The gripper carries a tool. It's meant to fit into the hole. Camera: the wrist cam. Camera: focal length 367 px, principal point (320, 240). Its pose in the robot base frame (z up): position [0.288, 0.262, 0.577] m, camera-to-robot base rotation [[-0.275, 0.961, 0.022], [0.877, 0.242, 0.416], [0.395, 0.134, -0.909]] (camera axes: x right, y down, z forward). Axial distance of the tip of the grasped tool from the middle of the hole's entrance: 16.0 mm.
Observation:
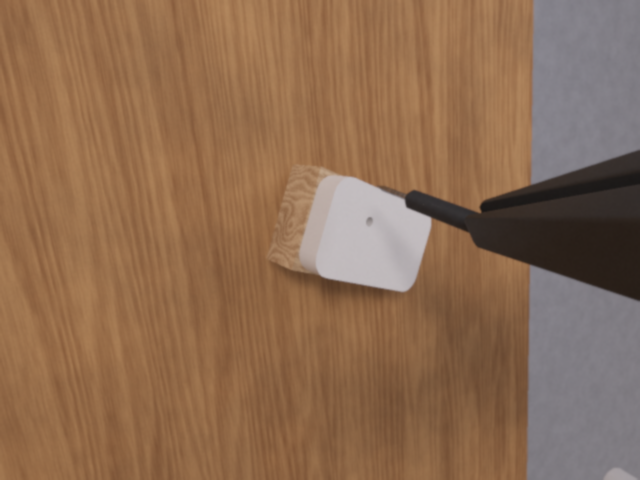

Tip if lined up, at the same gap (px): (391, 226)
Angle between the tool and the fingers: 29 degrees
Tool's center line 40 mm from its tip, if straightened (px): (449, 194)
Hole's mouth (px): (369, 221)
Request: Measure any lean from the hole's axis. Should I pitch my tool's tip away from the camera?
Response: Yes.
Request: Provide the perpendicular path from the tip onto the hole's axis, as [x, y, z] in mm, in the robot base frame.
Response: [16.1, 18.5, -5.2]
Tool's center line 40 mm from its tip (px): (451, 214)
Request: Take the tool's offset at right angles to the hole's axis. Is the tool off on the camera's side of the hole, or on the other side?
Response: the camera's side
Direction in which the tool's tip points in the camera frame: [-0.69, -0.39, 0.61]
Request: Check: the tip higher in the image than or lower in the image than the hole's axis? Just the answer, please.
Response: Higher
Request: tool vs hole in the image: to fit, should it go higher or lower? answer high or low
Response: low
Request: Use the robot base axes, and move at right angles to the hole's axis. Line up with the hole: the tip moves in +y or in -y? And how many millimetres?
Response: +y, 19 mm
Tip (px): (376, 185)
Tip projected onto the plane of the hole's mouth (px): (354, 183)
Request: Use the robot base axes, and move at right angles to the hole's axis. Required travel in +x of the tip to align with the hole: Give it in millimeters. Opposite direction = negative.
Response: 16
